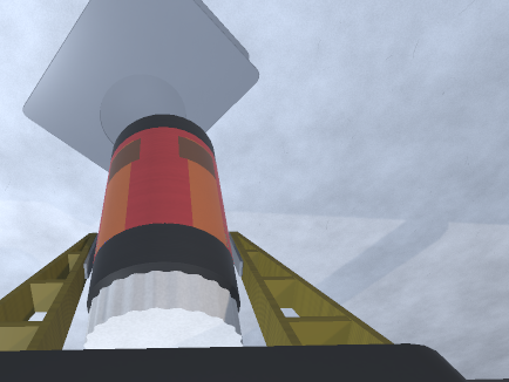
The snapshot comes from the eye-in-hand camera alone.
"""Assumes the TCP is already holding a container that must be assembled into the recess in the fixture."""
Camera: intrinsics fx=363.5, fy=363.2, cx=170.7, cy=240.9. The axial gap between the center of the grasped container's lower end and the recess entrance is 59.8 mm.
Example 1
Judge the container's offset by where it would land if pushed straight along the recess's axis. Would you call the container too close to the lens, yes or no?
Yes

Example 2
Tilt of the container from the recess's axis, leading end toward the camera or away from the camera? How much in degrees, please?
toward, 3 deg

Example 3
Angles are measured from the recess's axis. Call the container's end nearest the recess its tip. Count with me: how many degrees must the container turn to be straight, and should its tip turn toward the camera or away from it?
3 degrees, away from the camera.
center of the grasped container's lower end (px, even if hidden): [163, 159]
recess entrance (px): [143, 118]
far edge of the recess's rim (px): [142, 156]
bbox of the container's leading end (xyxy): [116, 116, 210, 195]
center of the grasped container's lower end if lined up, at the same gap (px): [139, 172]
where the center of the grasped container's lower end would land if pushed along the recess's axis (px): [162, 107]
